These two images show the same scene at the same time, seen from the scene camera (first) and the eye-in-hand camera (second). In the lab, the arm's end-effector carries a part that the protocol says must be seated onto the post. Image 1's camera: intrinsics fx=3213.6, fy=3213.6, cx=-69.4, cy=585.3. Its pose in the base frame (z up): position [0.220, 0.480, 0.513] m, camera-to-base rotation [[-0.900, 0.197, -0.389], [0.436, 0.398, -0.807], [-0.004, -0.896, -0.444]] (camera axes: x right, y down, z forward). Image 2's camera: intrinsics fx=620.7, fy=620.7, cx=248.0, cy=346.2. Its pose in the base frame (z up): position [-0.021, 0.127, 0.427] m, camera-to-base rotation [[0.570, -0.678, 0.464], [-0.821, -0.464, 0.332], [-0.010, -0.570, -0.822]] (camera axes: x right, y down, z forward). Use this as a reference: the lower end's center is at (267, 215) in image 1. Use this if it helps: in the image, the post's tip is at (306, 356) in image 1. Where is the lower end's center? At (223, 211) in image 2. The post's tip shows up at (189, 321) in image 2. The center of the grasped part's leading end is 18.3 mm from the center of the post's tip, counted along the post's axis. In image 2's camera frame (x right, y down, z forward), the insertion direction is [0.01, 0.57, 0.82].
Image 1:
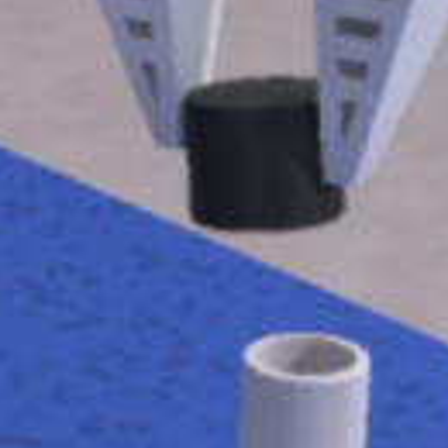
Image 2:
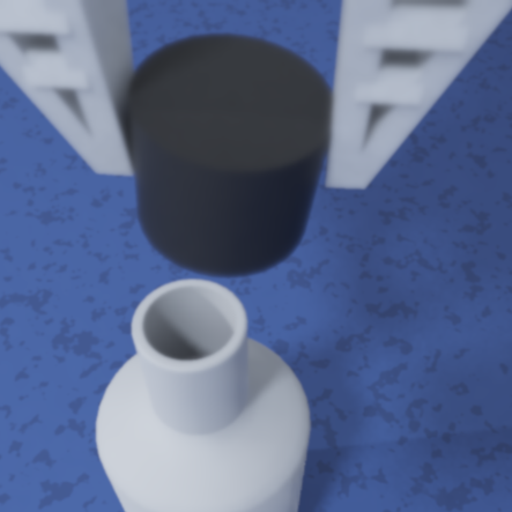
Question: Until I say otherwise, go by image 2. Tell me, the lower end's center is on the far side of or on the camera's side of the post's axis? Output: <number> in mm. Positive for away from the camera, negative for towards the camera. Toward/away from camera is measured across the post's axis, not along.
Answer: 1.2
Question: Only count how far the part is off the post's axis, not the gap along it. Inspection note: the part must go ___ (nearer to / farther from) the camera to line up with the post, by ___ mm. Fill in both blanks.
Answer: Nearer to, 1.2 mm
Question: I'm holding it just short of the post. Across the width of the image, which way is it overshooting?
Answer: To the right.
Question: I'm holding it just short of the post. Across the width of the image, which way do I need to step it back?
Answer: To the left.
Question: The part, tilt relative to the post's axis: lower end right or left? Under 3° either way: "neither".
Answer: Left
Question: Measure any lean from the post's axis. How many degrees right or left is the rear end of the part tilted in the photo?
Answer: 6° right.
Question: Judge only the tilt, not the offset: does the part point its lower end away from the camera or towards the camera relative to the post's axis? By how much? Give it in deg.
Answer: Away, 5°
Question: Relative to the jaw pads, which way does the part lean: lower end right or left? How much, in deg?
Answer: Left, 7°
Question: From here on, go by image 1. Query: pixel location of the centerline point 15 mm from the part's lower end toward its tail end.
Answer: (263, 94)
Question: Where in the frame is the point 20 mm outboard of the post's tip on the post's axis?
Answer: (313, 205)
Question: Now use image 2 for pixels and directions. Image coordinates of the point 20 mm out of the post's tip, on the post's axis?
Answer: (173, 212)
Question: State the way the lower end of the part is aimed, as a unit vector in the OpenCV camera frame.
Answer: [-0.10, 0.51, 0.86]
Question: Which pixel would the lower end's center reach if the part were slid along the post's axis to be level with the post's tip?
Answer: (228, 310)
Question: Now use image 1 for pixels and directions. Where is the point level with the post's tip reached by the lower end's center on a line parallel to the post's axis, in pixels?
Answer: (261, 353)
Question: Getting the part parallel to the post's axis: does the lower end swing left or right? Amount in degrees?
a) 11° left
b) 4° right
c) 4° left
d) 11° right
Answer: c
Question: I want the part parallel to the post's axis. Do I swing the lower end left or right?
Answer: Left
